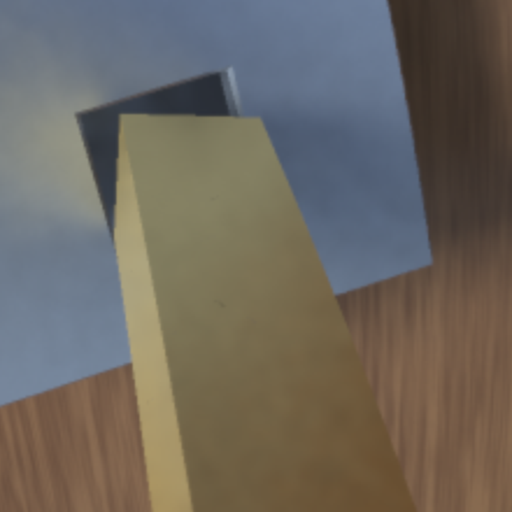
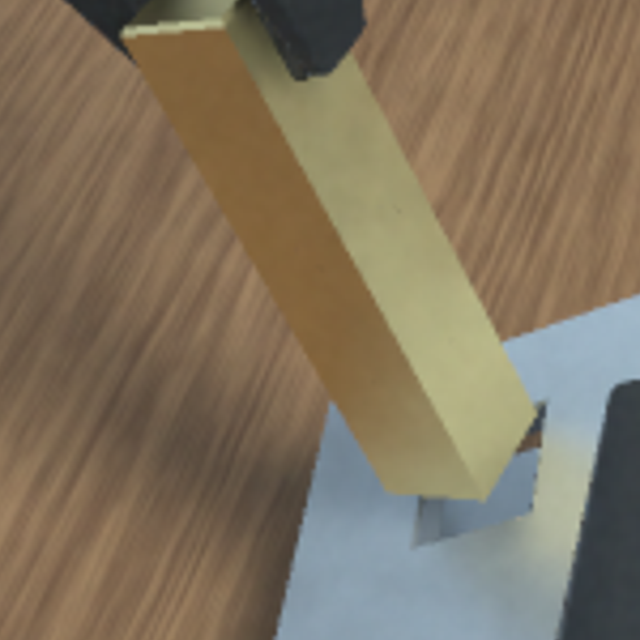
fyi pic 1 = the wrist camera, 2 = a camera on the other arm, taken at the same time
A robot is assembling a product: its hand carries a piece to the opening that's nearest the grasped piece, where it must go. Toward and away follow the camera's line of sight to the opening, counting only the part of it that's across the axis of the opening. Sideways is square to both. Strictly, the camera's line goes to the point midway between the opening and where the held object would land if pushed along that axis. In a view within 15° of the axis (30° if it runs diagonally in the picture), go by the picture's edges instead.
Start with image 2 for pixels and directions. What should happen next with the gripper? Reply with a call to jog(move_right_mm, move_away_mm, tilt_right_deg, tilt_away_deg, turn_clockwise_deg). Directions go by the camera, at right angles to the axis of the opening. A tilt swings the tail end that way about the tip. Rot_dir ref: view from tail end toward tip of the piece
jog(-0.1, -0.8, -12, 1, -16)
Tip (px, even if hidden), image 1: [185, 175]
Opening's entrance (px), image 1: [174, 163]
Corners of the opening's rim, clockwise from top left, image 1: [80, 116], [228, 70], [261, 210], [121, 254]
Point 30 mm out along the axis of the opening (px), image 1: [245, 245]
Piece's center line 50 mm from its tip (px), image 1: [249, 421]
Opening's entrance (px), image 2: [479, 473]
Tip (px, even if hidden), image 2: [464, 457]
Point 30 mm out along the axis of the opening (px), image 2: [357, 346]
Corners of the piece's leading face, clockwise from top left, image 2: [444, 416], [533, 420], [485, 500], [395, 493]
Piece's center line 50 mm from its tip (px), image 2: [315, 186]
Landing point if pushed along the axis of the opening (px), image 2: [477, 470]
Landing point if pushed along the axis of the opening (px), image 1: [178, 168]

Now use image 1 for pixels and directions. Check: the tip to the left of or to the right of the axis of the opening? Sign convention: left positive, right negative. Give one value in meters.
-0.001

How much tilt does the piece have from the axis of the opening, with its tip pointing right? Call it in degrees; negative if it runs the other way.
7
